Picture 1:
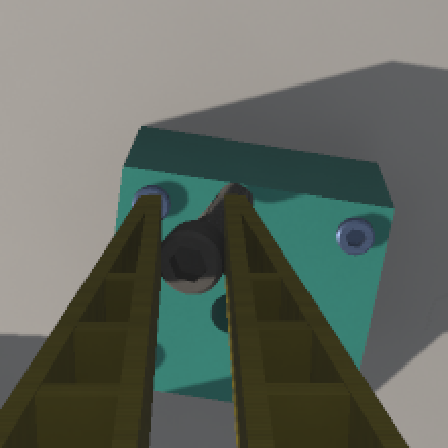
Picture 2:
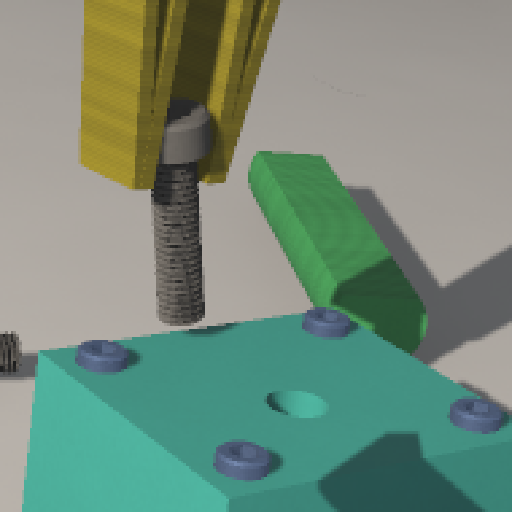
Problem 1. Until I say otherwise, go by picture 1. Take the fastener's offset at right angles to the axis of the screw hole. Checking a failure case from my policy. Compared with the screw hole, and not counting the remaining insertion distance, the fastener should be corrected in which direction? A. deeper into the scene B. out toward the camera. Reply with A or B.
A
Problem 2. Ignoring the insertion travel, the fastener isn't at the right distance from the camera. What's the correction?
Move it farther from the camera.
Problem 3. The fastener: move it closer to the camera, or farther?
Farther
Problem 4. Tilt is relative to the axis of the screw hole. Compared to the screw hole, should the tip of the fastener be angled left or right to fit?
Left.
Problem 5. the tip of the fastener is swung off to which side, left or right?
right
